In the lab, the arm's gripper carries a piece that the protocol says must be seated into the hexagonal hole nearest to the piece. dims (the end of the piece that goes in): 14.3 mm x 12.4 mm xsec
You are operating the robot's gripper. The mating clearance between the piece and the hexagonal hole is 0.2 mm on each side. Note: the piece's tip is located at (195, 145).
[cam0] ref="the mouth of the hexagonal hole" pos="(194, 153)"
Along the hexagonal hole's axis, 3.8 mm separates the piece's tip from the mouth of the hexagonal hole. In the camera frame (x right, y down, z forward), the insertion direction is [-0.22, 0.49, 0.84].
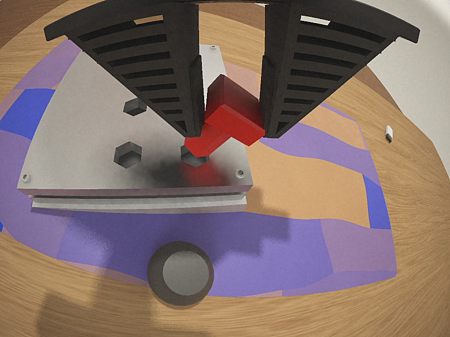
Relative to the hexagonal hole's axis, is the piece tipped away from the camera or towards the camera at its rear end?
away
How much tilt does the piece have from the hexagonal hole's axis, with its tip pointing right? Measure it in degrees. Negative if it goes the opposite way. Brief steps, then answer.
Tip at (195, 145)
30 mm back along its center line: (241, 103)
If it were straight, that would be at (205, 93)
The difference has a component of 38.6 px right
At about 2.89 px/mm, that's 38.6 / 2.89 = 13.4 mm
Its rear end leans asin(13.4 / 30) = 27° that way, so its tip points left
=> -27
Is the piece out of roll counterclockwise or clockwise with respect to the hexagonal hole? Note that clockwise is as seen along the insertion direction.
clockwise
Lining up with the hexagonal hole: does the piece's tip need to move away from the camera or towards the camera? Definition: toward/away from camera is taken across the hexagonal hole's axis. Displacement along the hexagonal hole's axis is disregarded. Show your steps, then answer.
Tip at (195, 145), hexagonal hole at (194, 153)
Gap along the axis ≈ 3.8 mm
Pushed straight in, it lands at (195, 150)
Its miss has a component of 3.0 px away from the camera
Scale that way ≈ 1.8 px/mm
Offset = 3.0 / 1.8 = 1.7 mm
=> towards
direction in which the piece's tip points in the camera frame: [-0.63, 0.44, 0.64]
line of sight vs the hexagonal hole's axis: 34°
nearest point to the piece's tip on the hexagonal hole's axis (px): (195, 148)
